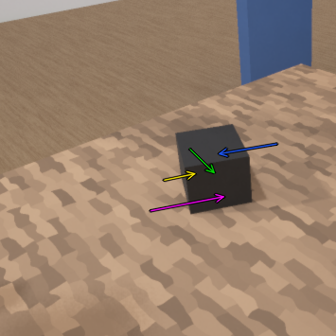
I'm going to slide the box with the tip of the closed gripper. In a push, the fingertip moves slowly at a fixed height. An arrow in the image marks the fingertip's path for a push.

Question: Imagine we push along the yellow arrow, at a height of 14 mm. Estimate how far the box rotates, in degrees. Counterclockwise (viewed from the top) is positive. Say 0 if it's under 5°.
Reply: -9
